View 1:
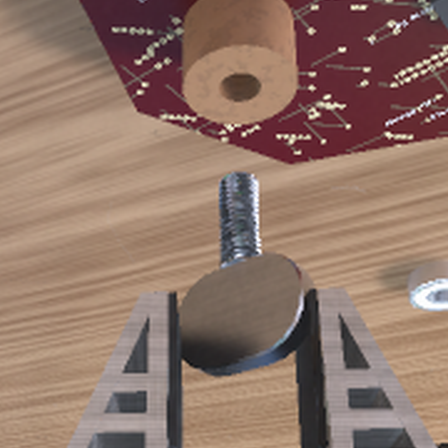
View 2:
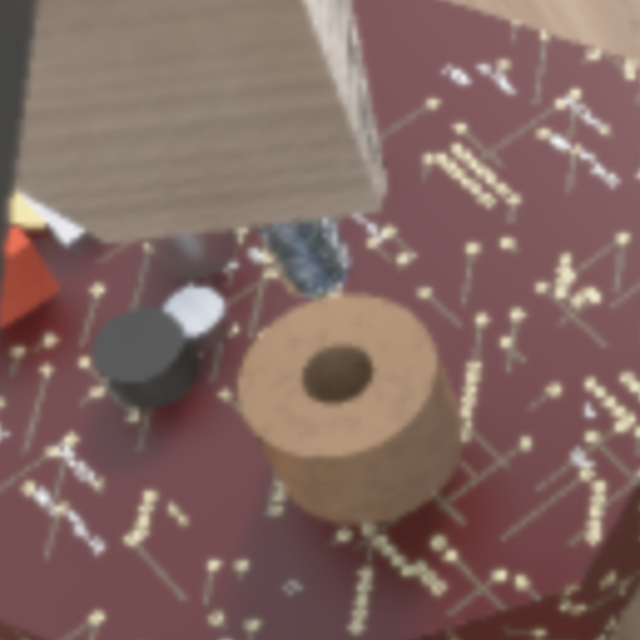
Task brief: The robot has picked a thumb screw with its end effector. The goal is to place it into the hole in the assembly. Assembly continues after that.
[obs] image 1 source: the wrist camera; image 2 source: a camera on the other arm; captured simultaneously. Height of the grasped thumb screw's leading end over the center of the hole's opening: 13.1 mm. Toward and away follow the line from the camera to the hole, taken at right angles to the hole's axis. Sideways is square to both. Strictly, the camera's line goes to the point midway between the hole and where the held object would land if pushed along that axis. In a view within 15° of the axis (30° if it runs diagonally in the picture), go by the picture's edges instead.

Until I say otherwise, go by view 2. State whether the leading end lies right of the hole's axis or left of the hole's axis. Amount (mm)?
Right, 1.8 mm

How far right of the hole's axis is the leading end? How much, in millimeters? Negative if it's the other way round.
+1.8

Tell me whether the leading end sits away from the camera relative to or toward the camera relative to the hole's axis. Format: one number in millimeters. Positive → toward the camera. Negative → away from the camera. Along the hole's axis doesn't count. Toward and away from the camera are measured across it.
+1.3

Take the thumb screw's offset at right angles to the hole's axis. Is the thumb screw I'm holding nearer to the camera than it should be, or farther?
It's nearer than it should be.

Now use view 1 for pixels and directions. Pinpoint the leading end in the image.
(238, 182)

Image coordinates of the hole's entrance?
(240, 87)

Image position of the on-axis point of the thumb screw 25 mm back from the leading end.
(242, 365)

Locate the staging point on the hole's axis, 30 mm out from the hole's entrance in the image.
(247, 294)

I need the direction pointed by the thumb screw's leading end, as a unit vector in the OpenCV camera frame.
[0.01, -0.93, 0.36]

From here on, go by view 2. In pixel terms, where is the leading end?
(317, 271)

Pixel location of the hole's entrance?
(337, 374)

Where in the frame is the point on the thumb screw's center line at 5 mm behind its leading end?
(296, 226)

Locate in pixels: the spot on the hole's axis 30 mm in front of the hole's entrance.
(208, 103)

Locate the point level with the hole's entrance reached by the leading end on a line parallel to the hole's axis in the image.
(365, 377)

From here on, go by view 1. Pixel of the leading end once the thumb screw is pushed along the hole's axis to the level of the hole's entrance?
(235, 98)

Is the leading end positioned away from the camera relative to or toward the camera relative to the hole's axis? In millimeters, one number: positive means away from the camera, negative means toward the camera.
+2.1

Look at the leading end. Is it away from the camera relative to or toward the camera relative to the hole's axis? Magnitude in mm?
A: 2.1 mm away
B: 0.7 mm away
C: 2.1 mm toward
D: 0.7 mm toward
A
